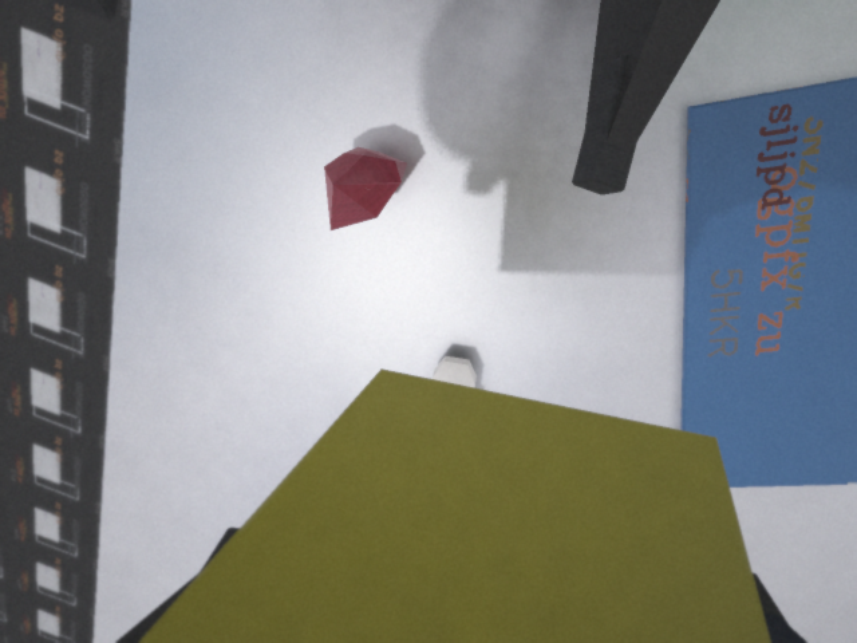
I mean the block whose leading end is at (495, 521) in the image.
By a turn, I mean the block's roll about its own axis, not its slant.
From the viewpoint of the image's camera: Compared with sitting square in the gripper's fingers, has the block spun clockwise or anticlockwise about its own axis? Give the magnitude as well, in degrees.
14° clockwise
